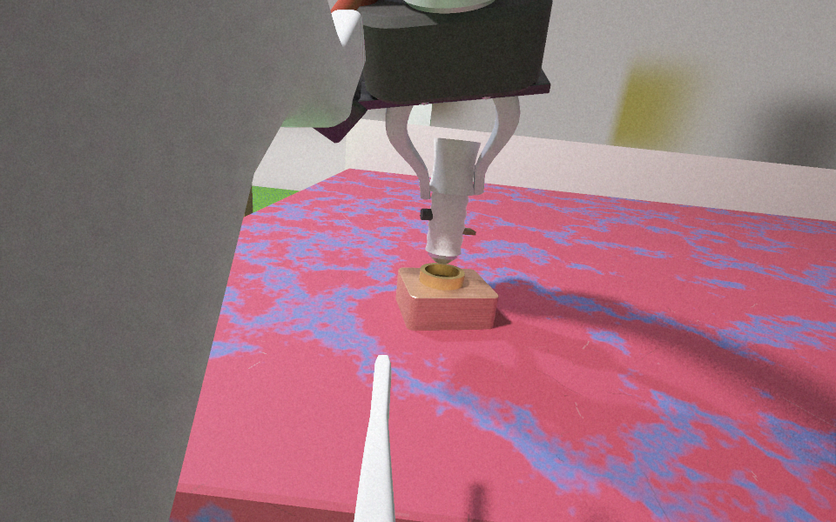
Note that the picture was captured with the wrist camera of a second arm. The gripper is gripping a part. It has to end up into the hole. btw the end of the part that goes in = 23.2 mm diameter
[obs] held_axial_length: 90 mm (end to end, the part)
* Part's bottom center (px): (441, 261)
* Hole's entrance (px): (442, 270)
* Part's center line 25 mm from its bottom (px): (445, 230)
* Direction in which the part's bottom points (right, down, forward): [-0.10, 0.95, 0.28]
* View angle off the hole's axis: 70°
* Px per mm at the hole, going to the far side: 0.5
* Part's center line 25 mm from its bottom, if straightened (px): (445, 230)
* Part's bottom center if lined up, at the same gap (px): (443, 266)
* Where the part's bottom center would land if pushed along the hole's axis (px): (441, 265)
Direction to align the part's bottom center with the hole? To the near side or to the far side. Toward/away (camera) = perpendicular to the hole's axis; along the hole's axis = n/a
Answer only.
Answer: Near side
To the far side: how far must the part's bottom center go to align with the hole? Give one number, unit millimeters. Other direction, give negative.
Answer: -11.2
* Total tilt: 3°
